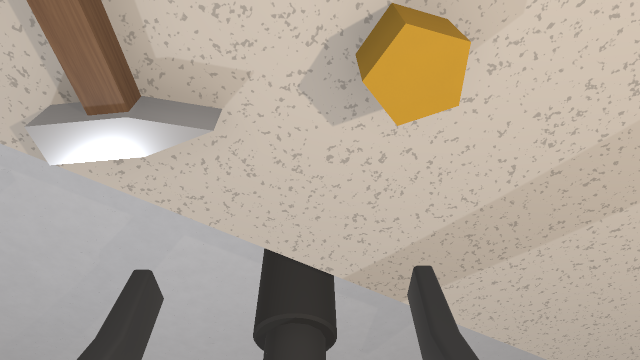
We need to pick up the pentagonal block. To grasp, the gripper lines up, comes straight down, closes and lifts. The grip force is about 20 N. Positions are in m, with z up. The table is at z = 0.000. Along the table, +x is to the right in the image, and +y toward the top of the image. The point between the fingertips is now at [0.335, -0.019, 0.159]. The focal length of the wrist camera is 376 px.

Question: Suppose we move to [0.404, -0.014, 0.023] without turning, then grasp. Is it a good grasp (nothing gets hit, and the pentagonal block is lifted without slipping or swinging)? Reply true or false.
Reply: true

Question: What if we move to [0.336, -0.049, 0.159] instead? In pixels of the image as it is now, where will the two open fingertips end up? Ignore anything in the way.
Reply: [182, 336] and [400, 333]

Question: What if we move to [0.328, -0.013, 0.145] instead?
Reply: [147, 238] and [383, 234]
